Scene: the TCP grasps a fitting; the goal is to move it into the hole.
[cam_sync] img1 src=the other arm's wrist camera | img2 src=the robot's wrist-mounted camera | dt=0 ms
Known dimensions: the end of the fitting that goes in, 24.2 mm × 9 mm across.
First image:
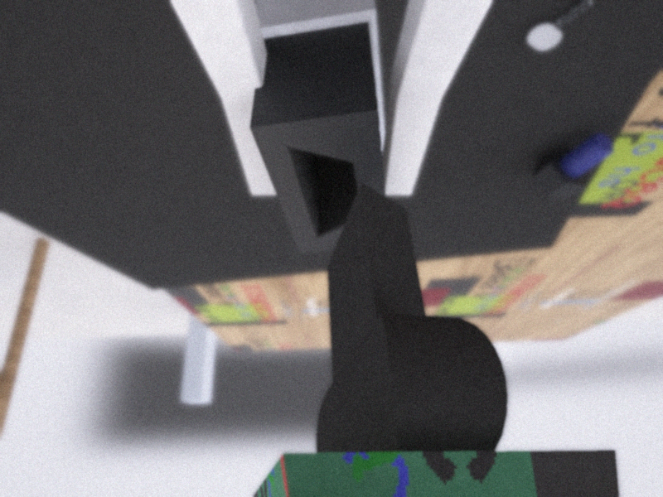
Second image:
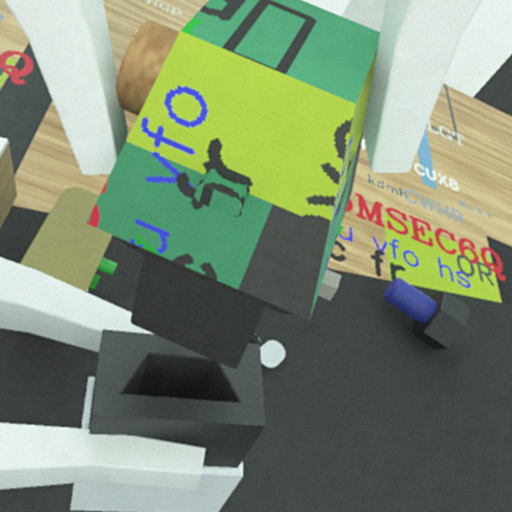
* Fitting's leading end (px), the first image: (366, 230)
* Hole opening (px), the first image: (331, 195)
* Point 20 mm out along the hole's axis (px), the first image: (333, 290)
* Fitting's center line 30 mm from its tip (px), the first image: (386, 408)
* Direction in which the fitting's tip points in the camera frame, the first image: [-0.05, -0.83, 0.56]
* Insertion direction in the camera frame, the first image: [-0.01, -0.83, 0.56]
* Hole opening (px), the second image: (182, 376)
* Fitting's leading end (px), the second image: (190, 331)
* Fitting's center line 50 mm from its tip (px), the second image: (248, 155)
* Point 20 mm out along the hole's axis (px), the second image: (200, 328)
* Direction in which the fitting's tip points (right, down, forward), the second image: [-0.25, 0.66, 0.71]
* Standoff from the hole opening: 9 mm
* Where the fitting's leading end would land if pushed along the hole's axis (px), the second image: (183, 352)
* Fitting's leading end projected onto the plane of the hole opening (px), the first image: (364, 191)
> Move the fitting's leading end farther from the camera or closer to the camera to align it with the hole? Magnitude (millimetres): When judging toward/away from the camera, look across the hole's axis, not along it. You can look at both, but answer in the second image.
Closer, 6 mm
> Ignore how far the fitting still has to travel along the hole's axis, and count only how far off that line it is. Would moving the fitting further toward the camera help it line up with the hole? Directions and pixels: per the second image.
Yes
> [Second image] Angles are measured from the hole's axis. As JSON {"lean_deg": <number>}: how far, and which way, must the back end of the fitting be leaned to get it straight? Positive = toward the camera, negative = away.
{"lean_deg": 2}
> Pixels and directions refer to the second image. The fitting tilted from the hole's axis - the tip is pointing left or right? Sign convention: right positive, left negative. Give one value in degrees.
1
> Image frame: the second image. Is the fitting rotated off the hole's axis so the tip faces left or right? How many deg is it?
Right, 1°
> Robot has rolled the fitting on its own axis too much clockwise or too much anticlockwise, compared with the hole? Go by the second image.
clockwise
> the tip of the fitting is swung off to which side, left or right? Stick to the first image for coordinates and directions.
left
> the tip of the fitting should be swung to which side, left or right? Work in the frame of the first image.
right
